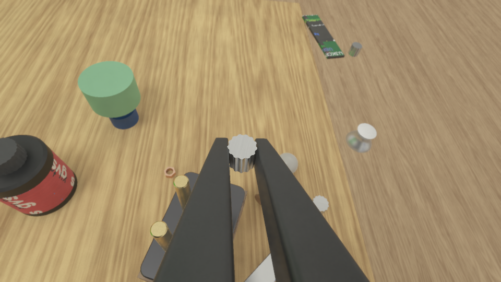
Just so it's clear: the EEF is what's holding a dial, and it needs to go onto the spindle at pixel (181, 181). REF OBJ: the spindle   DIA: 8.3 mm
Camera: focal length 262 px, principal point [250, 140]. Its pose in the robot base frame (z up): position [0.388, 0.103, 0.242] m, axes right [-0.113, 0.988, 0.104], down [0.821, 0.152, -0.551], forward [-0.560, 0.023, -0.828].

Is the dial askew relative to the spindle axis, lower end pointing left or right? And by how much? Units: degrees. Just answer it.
3 deg right
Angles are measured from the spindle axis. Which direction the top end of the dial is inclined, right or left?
It is inclined to the left.
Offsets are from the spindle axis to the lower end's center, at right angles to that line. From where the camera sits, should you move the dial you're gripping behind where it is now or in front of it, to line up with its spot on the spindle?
In front
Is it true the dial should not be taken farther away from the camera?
Yes
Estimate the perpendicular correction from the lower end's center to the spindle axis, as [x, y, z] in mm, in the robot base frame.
[15.3, -31.4, 0.0]
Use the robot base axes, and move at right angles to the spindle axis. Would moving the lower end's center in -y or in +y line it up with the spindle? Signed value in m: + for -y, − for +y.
0.0314
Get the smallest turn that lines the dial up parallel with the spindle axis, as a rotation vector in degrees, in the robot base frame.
[-3, 0, 0]
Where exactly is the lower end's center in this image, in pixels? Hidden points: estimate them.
[241, 160]
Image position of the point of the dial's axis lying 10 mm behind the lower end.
[242, 151]
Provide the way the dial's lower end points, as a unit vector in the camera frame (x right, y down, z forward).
[-0.04, 0.55, 0.83]
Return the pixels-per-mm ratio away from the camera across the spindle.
1.7
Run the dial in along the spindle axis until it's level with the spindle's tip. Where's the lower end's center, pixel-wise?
[241, 165]
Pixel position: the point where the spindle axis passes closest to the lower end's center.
[179, 176]
